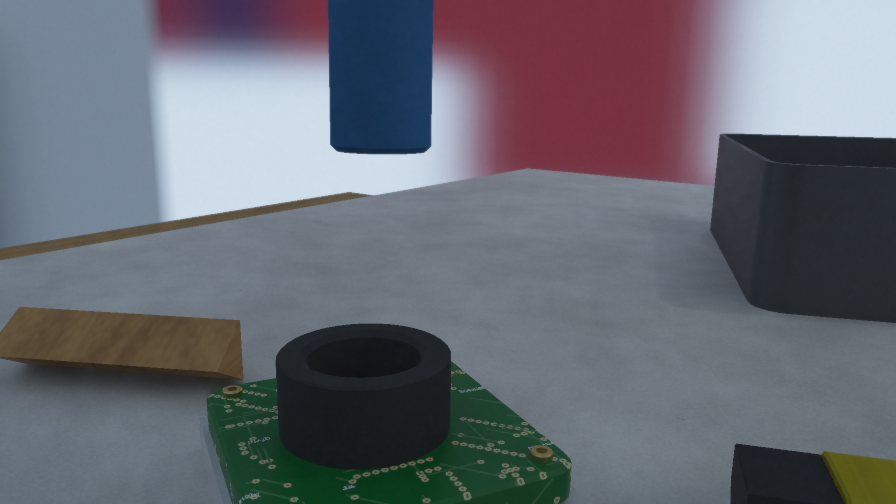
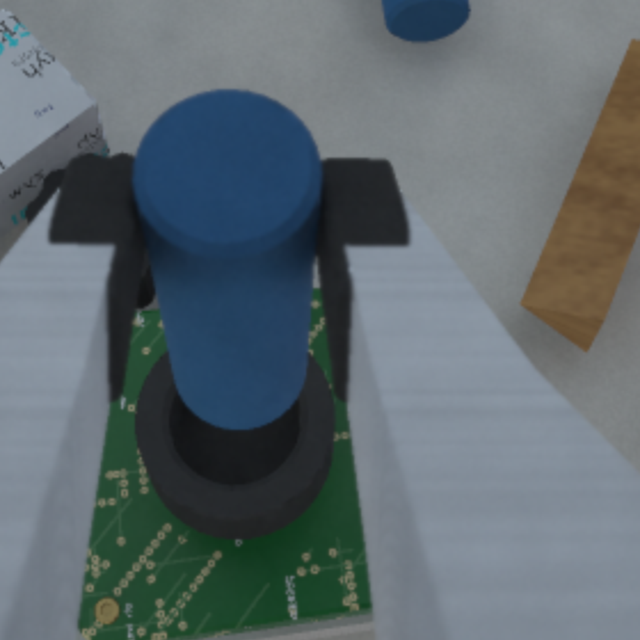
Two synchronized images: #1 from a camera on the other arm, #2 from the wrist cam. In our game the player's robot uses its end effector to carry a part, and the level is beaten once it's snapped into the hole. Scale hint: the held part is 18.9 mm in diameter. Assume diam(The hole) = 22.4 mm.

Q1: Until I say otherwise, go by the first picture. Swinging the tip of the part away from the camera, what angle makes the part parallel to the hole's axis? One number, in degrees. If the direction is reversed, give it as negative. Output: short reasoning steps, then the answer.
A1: If it were straight, the part would be seen about 84° from end-on
It's seen about 86° from end-on
Its rear end leans 86 - 84 = 2° further from the camera, so its tip points nearer to the camera
Answer: 2

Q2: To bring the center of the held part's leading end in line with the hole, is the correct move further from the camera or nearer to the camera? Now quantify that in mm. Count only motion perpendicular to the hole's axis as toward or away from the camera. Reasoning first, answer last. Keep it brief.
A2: The first picture: tip at (381, 151), hole at (364, 351)
The second picture: tip at (240, 365), hole at (235, 416)
Let g be the gap along the axis, d the offset away from the first picture's camera, and s the offset to the right in the first picture
s ≈ 3.6 mm
In the first picture it looks 37.1 mm out along the axis: 0.93 g + 0.37 d - 0.01 s = 37.1
In the second picture it looks 1.9 mm across the axis (right is positive): 0.93 d - 0.38 s = 1.9
Solving: g = 38.5 mm, d = 3.5 mm
Answer: nearer, 3.5 mm
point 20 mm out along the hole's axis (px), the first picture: (362, 252)
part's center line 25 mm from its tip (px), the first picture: (381, 11)
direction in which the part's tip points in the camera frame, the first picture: [-0.02, 0.98, 0.20]
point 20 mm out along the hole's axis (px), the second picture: (228, 378)
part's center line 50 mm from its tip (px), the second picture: (230, 220)
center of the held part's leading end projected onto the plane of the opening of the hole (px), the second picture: (250, 441)
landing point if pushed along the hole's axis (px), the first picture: (382, 344)
